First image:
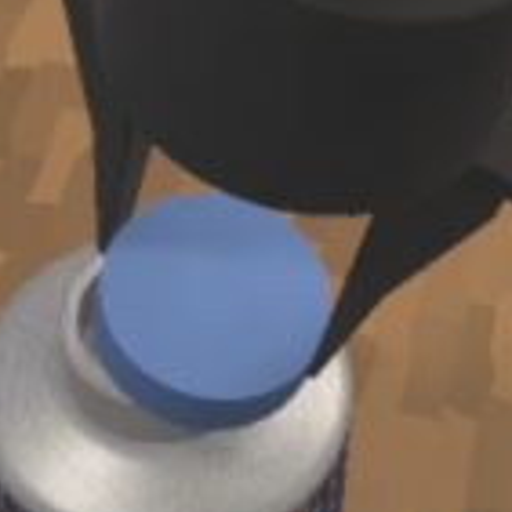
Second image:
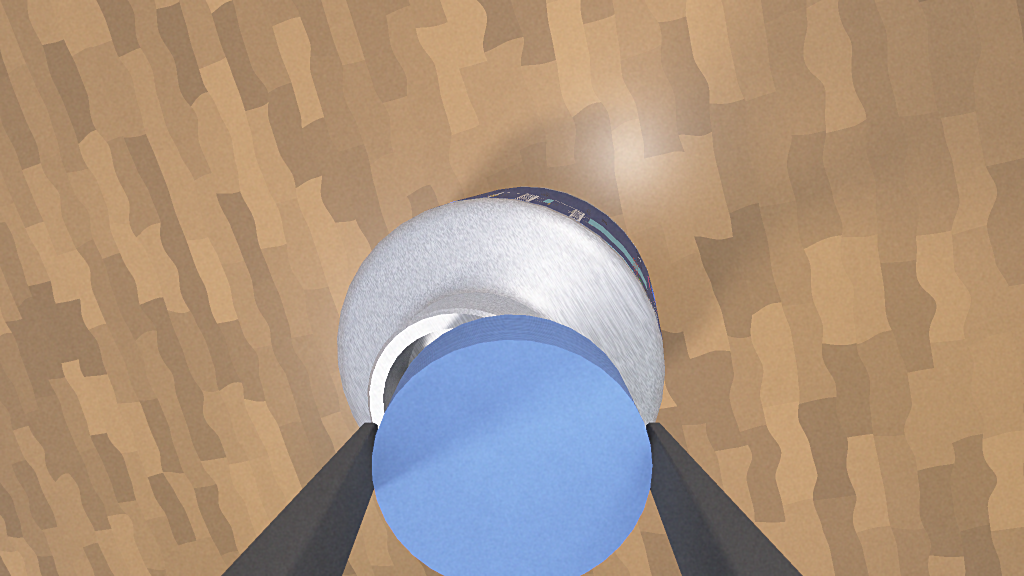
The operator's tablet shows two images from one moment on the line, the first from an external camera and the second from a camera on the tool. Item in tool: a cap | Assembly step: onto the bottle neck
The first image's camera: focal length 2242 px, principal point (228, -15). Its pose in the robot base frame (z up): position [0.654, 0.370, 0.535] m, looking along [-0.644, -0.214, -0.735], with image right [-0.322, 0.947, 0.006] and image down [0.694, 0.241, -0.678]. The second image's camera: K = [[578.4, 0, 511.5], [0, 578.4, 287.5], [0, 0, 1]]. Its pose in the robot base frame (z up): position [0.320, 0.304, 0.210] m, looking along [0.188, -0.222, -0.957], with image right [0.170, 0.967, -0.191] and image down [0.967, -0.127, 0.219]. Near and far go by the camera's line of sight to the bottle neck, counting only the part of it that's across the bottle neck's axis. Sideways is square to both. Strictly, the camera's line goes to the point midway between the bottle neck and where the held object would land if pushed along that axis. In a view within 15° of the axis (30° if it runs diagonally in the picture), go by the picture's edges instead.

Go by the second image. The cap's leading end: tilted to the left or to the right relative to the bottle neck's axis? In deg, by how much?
10° left
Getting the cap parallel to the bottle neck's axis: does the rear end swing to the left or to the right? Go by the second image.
left
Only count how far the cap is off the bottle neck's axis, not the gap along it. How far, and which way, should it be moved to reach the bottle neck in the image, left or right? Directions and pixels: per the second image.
11.6 mm left
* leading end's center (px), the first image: (204, 326)
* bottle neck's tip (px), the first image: (161, 316)
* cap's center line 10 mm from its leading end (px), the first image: (211, 305)
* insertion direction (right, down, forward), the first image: [-0.01, 0.68, 0.73]
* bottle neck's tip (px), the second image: (464, 411)
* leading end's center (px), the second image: (512, 431)
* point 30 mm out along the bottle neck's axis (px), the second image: (419, 480)
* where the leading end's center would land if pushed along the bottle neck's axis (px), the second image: (517, 419)
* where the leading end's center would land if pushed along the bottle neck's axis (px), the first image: (204, 340)
